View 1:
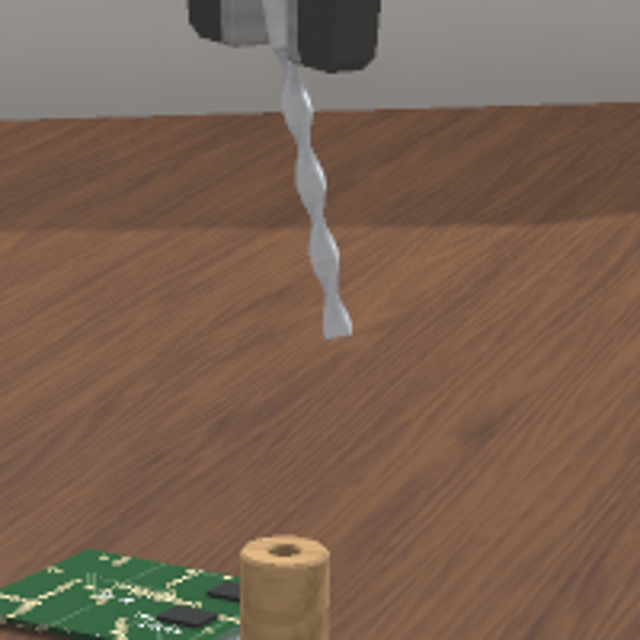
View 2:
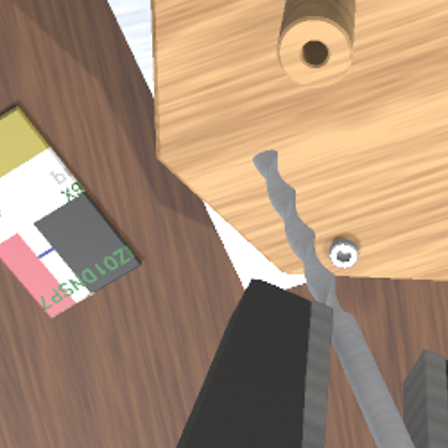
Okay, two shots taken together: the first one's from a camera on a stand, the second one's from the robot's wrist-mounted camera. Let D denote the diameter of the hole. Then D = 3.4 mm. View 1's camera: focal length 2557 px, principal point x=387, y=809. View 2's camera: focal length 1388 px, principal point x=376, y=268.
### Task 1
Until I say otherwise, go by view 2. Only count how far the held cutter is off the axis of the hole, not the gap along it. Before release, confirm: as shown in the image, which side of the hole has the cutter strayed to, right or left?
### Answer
Left

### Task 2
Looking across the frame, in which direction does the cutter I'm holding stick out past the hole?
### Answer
To the left.

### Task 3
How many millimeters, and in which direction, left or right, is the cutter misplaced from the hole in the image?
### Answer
4.0 mm, left

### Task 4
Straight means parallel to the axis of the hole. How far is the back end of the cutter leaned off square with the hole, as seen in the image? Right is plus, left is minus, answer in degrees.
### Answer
20°

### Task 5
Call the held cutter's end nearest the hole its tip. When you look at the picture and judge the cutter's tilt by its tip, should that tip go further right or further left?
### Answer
The tip should go further right.

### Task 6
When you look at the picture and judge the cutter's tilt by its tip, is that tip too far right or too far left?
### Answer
The tip is too far left.

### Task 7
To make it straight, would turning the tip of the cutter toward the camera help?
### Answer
No

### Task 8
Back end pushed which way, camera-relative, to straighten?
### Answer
Toward the camera.

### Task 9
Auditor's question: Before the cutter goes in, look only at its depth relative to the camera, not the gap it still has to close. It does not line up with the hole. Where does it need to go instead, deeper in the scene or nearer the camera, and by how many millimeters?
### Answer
Nearer the camera, 4.0 mm

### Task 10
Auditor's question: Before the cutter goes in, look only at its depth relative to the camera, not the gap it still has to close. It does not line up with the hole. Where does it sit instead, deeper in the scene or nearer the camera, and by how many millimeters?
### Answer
Deeper in the scene, 4.0 mm

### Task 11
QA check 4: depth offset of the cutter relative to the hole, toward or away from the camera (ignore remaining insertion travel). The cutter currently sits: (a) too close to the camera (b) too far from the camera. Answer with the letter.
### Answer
b
